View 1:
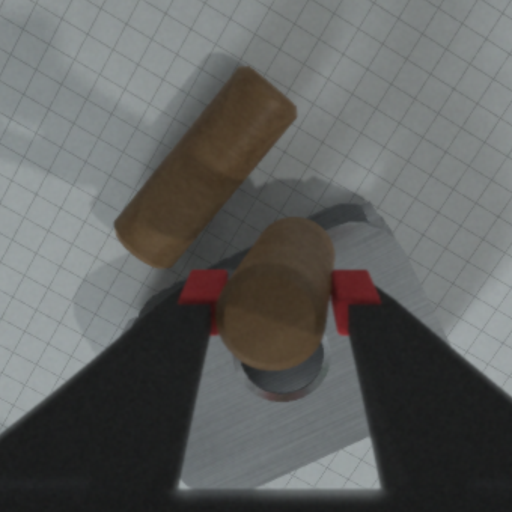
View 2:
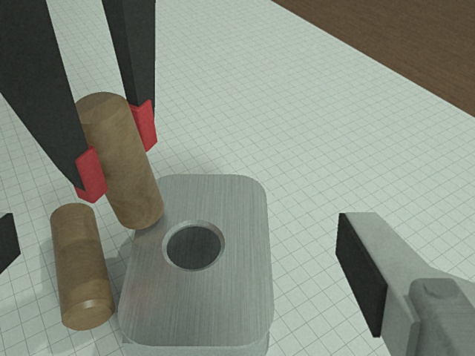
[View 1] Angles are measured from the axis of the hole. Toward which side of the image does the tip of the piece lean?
Right

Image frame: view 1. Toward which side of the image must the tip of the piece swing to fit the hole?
Left

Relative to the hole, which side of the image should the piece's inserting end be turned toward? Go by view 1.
Left

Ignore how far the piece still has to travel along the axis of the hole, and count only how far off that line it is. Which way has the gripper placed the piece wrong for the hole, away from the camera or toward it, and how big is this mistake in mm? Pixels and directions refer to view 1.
Toward the camera, 29.8 mm.

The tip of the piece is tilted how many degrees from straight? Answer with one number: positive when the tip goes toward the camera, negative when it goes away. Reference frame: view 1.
-3°

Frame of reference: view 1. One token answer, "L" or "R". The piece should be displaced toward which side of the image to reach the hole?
L

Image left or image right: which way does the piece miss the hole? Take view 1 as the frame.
Image right
